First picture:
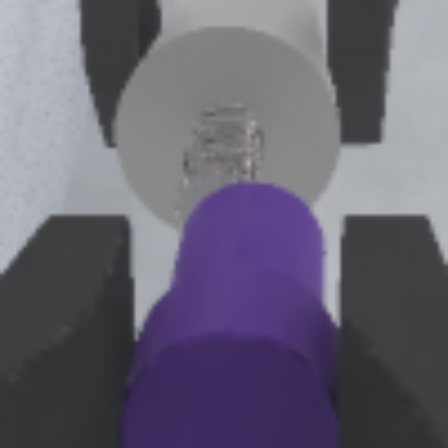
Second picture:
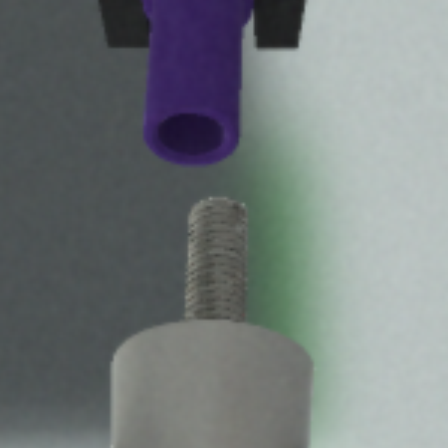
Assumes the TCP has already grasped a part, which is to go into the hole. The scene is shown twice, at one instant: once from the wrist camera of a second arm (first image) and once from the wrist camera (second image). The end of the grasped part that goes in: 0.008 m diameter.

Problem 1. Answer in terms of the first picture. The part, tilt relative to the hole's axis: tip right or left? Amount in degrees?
0.0 degrees
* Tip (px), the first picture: [214, 206]
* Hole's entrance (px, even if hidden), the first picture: [252, 249]
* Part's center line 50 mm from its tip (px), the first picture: [239, 72]
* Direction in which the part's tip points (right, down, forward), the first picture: [0.00, 0.28, -0.96]
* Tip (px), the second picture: [219, 212]
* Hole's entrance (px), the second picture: [191, 138]
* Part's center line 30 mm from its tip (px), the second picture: [211, 417]
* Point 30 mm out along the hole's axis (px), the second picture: [181, 328]
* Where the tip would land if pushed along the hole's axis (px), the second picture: [222, 138]
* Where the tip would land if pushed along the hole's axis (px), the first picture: [206, 251]
